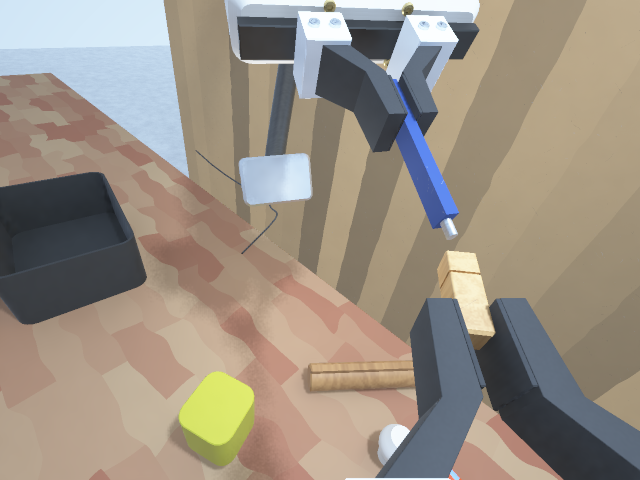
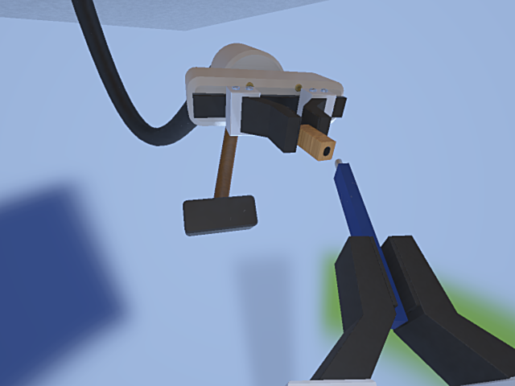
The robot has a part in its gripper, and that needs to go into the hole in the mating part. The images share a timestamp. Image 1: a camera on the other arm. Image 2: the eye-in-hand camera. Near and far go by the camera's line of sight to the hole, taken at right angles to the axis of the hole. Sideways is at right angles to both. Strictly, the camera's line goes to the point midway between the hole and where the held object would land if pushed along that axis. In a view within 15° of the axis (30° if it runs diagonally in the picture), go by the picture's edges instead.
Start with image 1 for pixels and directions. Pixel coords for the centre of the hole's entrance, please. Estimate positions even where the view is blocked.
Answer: (455, 262)
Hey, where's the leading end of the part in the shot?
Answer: (452, 237)
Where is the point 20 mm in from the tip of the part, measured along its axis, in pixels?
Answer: (428, 183)
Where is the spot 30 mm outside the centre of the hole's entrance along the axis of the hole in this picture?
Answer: (442, 194)
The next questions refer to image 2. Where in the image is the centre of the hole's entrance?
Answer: (326, 151)
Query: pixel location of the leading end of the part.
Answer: (338, 161)
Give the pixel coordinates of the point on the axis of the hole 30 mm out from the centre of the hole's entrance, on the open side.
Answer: (374, 184)
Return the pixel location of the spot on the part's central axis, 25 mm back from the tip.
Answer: (353, 207)
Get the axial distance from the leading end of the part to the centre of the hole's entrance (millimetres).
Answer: 9
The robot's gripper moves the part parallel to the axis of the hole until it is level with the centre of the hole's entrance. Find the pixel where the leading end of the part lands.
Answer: (326, 153)
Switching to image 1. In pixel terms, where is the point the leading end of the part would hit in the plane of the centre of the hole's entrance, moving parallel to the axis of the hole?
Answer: (457, 259)
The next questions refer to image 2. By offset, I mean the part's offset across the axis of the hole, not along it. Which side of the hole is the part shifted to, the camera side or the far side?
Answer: The far side, 1 mm.
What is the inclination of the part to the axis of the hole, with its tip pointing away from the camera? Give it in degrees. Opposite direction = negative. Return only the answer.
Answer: 9
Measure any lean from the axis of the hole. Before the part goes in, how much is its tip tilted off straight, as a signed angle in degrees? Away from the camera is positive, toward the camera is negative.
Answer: +9°
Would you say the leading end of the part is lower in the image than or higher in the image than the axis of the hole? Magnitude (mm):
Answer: 1 mm lower
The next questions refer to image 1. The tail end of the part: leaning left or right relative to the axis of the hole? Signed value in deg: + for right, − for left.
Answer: -11
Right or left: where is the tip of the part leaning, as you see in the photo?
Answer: right
